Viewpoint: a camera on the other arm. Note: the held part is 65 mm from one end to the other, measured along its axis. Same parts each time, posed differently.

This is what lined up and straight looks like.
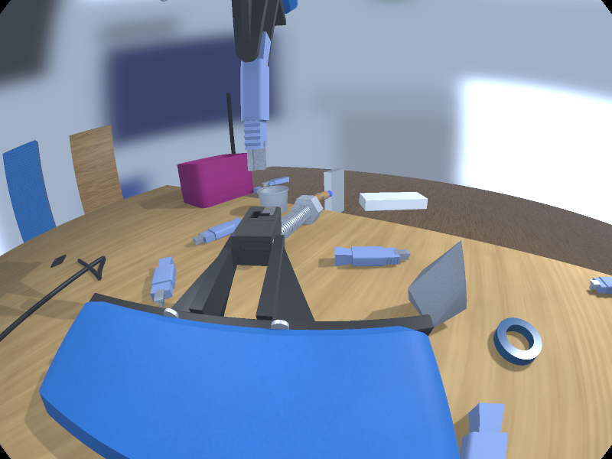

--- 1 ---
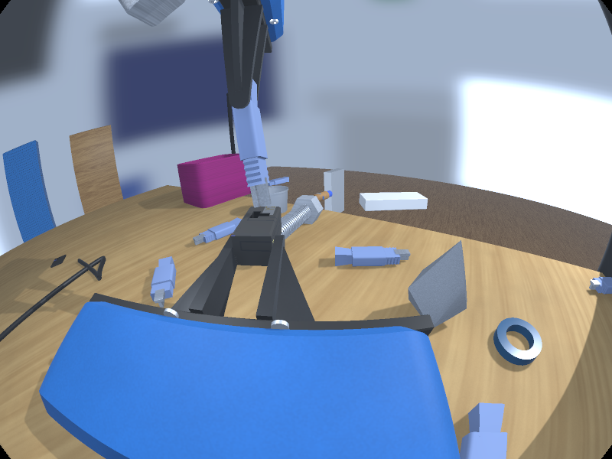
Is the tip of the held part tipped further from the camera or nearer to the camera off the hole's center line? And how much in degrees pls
13° nearer
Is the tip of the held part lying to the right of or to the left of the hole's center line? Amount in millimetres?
1.8 mm right
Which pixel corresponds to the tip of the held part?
(263, 205)
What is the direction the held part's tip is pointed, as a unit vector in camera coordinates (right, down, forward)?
[0.17, 0.96, 0.23]

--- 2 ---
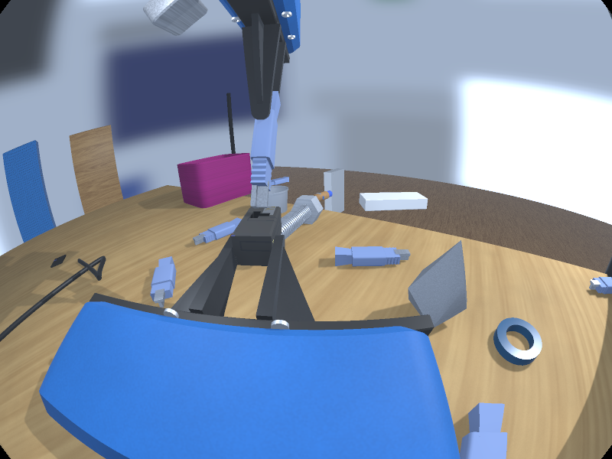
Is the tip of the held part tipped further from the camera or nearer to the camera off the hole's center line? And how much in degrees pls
28° nearer
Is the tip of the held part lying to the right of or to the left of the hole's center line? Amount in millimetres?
0.2 mm left
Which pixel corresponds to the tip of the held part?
(259, 207)
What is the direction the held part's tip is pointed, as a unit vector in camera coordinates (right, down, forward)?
[-0.04, 1.00, -0.07]

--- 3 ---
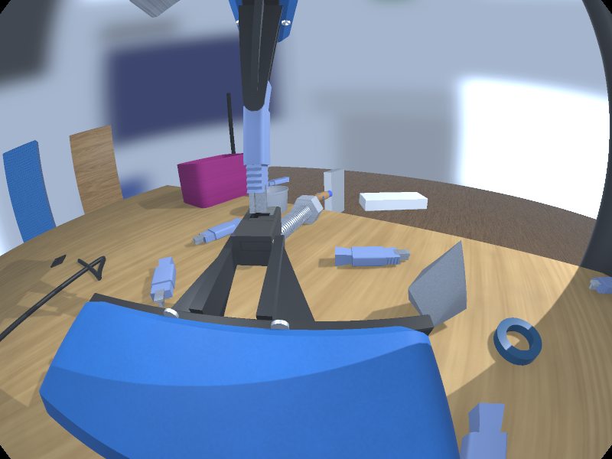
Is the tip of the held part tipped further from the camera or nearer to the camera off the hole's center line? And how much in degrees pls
10° nearer
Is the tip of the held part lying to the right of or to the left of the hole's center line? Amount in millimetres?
0.5 mm left
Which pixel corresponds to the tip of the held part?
(259, 212)
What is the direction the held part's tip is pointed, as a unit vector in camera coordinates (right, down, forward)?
[0.00, 0.97, 0.26]

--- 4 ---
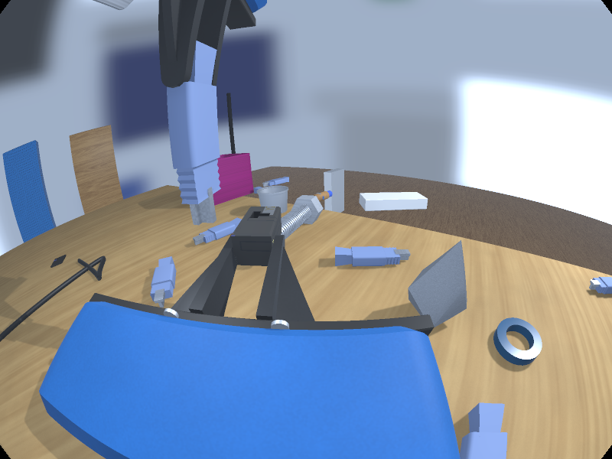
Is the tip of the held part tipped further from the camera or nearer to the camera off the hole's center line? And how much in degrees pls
2° further
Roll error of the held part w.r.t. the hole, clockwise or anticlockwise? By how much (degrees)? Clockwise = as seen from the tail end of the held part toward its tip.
7° clockwise
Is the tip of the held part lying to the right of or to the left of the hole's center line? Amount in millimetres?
24.5 mm left
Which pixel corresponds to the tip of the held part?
(206, 221)
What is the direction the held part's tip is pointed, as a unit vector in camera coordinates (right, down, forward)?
[-0.01, 0.89, 0.45]
